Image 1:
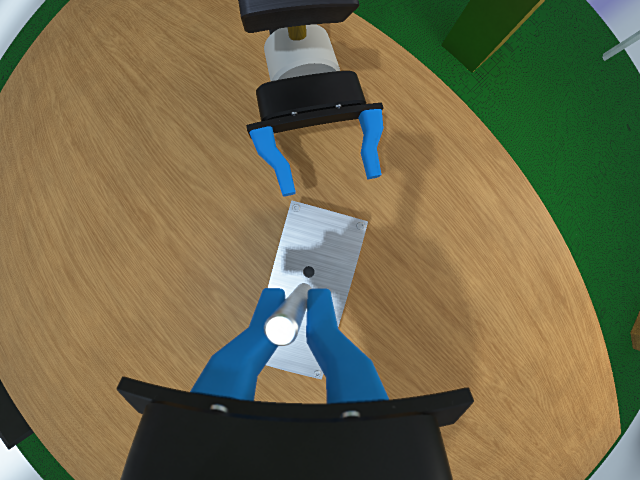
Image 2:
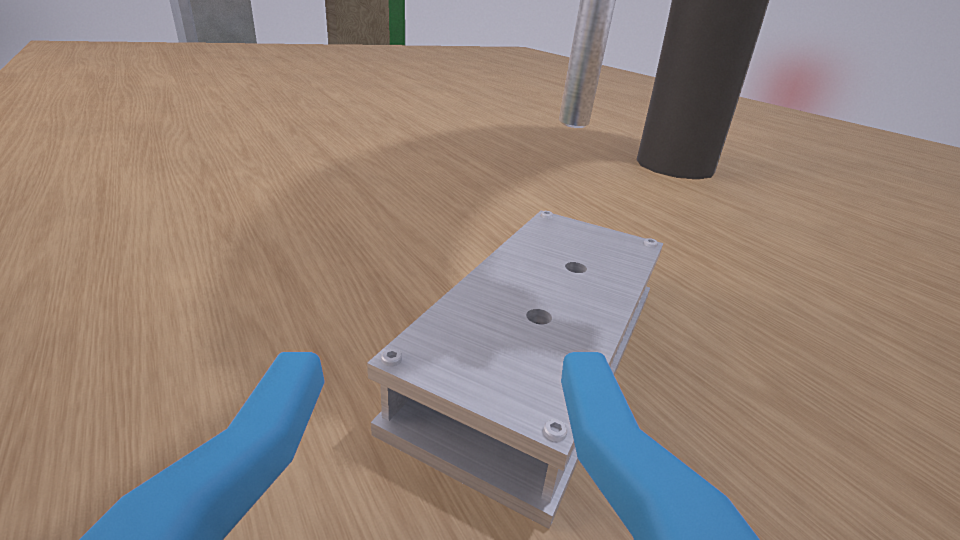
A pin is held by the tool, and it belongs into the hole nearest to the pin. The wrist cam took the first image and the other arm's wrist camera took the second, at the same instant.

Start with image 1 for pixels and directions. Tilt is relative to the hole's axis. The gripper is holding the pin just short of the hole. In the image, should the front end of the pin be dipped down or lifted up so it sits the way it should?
up

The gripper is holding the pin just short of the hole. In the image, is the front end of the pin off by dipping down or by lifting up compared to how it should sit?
down

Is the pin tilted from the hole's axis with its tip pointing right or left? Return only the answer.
right

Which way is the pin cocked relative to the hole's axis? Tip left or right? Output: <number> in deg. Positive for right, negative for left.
+2

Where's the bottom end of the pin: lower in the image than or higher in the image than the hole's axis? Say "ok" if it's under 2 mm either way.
lower

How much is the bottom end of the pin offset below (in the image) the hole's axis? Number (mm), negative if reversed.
+2.7
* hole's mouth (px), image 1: (308, 272)
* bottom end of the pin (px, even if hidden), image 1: (303, 291)
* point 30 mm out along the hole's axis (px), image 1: (307, 276)
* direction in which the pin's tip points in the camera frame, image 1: [0.02, 0.06, 1.00]
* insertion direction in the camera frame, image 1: [-0.01, 0.00, 1.00]
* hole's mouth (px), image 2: (539, 316)
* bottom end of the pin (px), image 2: (573, 123)
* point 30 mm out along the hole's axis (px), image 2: (550, 246)
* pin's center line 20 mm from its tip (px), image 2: (587, 54)
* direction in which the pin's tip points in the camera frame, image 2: [-0.10, 0.83, 0.55]
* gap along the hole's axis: 71.3 mm
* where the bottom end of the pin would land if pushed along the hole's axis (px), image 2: (542, 312)
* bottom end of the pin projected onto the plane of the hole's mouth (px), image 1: (307, 275)
